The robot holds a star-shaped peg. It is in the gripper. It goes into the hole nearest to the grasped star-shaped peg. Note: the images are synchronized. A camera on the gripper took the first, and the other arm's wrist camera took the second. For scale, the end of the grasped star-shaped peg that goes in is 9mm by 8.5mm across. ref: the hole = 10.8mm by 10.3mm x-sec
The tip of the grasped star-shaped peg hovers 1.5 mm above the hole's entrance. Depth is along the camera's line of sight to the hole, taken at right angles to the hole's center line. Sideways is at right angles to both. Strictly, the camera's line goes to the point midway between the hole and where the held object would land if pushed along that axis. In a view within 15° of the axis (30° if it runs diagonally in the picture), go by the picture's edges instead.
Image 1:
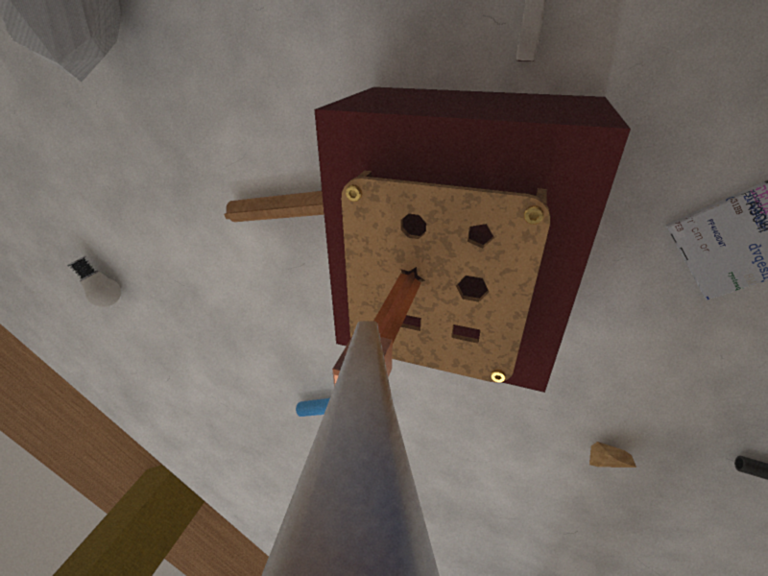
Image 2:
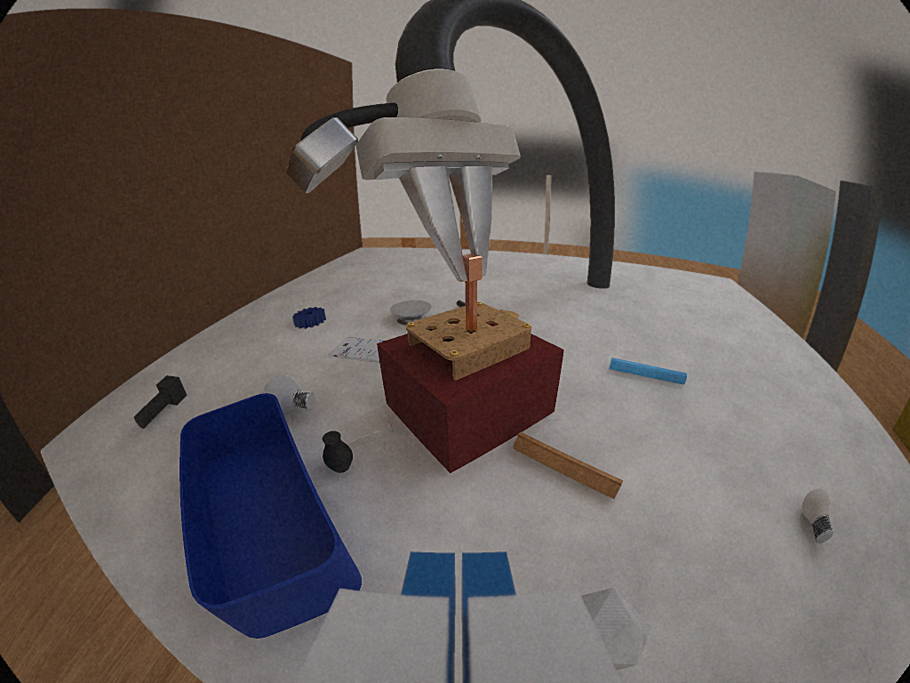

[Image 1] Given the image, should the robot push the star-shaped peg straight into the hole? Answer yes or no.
Yes. It's lined up and straight, so slide it straight in.
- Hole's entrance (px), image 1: (411, 278)
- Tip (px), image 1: (409, 280)
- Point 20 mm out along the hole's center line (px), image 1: (396, 306)
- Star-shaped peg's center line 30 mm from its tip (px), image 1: (385, 326)
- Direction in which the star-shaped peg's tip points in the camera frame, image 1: [0.32, -0.53, 0.79]
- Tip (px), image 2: (471, 329)
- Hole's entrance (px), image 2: (470, 330)
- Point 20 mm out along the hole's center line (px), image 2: (470, 307)
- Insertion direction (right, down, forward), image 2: [0.02, 0.89, 0.46]
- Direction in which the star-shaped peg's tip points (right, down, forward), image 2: [0.02, 0.89, 0.46]
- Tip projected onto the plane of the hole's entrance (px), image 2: (471, 330)
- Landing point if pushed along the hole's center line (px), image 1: (410, 278)
